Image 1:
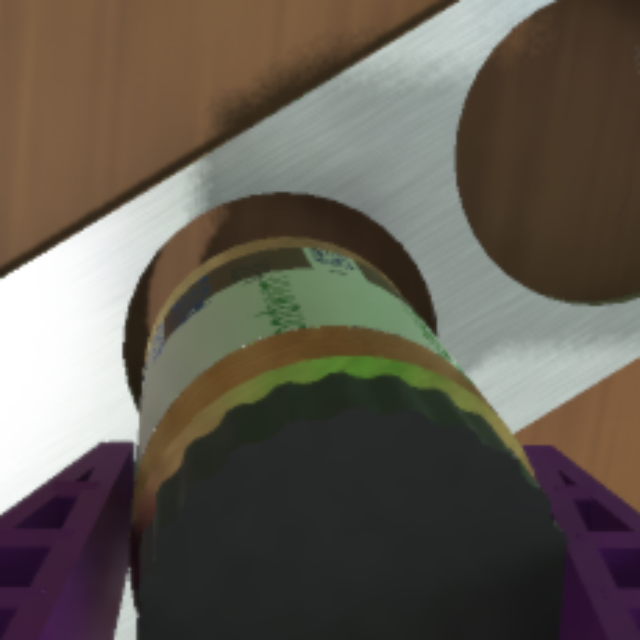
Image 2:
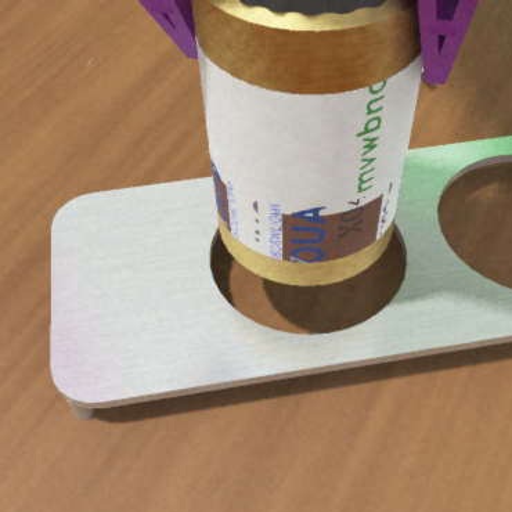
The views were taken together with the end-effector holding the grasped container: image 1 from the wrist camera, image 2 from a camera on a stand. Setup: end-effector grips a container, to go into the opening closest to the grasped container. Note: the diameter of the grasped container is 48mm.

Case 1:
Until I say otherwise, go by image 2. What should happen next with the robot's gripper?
It's lined up and straight, so push it straight in.

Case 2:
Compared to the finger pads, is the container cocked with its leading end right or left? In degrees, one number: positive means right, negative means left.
-7
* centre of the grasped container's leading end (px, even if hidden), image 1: x=285, y=371
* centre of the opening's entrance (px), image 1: x=284, y=349
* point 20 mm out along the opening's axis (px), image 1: x=295, y=382
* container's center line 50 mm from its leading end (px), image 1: x=319, y=481
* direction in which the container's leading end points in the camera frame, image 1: [-0.19, -0.30, 0.94]
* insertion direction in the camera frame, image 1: [-0.19, -0.30, 0.94]
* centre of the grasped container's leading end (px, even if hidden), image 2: x=305, y=222
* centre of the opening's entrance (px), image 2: x=307, y=252
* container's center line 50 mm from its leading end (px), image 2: x=310, y=63
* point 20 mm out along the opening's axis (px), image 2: x=309, y=204
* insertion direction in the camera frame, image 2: [0.01, 0.56, 0.83]
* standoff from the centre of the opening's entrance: 12.9 mm
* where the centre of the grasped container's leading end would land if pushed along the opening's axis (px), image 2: x=304, y=252
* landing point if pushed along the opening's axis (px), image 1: x=279, y=351
